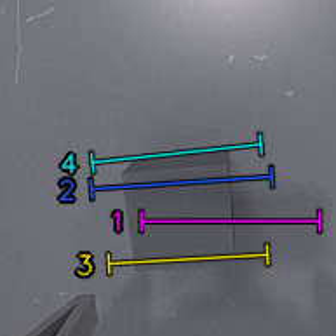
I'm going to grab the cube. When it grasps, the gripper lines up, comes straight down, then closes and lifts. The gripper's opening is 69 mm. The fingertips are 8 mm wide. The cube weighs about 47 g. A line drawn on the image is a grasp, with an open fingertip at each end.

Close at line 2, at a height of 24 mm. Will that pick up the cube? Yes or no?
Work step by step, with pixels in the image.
Open fingertips: [91, 189] and [271, 176]
Way in: clear.
The fingers overlap it by 13 mm from their tips.
Width at the pads: 37 mm
Once gripped, the pads press on it head-on.
Weight: about 47 g
Center of mass: [183, 205], 11 mm horizontally from the middle of where it's gripped
The pads can hold that.
Answer: Yes
